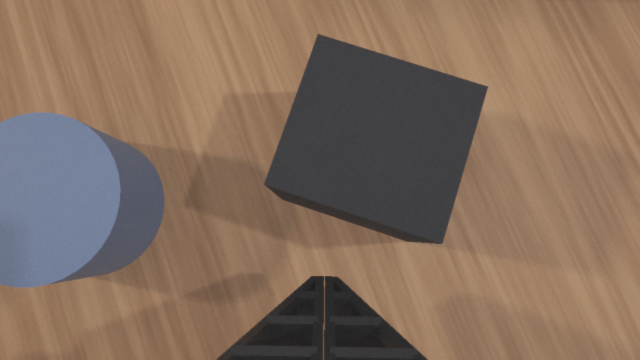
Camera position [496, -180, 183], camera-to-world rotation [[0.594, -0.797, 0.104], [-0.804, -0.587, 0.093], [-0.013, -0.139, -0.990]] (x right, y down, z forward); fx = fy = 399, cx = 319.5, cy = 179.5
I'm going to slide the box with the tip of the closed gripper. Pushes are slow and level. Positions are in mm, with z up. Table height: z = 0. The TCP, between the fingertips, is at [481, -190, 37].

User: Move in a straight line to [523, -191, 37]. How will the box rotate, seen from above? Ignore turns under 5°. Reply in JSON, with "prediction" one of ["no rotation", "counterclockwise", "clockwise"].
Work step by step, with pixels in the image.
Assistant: The push goes from [324, 287] to [393, 193].
In the image, it goes mostly up.
The center of mass is at [368, 152]. Projected to the push's height, it's at [371, 146].
The push's line passes right of the center of mass.
Pushing up, right of the center of mass, turns it counterclockwise.
Answer: {"prediction": "counterclockwise"}

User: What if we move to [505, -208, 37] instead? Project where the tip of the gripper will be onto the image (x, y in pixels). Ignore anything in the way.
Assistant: [404, 261]

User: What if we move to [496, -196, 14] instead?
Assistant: [356, 257]

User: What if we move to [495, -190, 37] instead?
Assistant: [347, 255]

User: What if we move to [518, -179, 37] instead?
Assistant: [359, 185]

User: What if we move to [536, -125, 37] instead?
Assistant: [272, 66]

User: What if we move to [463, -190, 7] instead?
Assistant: [299, 312]

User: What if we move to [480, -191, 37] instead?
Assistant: [323, 289]
